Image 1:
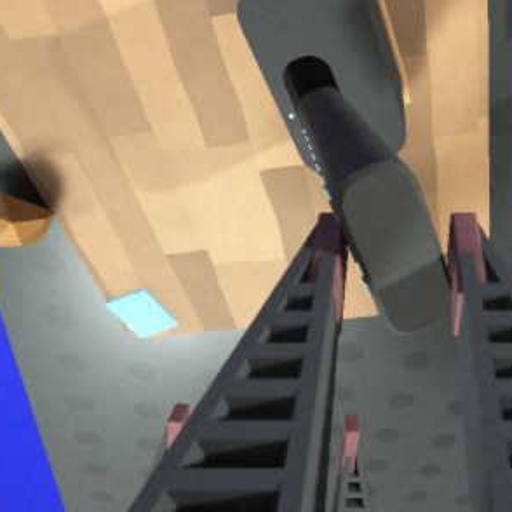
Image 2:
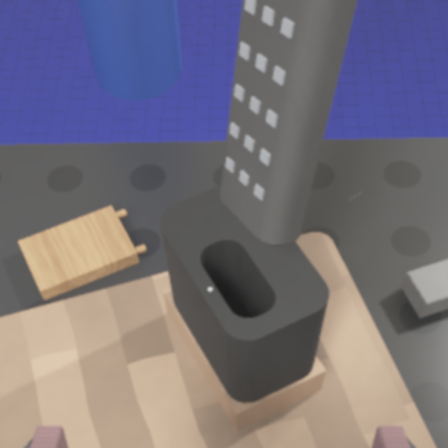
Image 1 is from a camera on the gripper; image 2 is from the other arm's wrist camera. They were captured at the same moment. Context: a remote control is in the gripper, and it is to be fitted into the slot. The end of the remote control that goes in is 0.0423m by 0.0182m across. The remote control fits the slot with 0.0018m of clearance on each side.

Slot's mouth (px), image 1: (319, 107)
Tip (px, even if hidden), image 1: (335, 140)
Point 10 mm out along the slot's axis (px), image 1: (317, 117)
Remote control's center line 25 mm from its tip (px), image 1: (343, 156)
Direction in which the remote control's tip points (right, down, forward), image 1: [-0.23, -0.41, 0.89]
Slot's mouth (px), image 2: (237, 277)
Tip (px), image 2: (257, 218)
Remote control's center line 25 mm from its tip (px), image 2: (269, 152)
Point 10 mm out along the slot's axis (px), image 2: (237, 262)
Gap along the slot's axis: 32.0 mm
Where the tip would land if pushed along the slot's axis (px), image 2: (256, 274)
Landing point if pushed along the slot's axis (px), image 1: (339, 106)
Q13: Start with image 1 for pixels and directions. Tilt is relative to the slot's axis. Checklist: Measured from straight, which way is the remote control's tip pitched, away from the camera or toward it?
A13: The tip is pitched 17° away from the camera.
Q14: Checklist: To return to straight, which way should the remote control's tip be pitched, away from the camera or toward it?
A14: The tip should be pitched 17° toward the camera.
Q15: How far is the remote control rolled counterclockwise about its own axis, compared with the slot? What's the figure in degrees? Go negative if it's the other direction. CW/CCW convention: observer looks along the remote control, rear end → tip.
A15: 1
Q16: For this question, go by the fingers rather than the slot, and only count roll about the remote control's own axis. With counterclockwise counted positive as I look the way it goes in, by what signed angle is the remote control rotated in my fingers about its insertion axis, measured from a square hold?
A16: 19°
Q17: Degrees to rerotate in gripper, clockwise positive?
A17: +19°
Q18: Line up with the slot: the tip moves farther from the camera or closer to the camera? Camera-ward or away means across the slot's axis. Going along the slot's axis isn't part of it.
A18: Farther
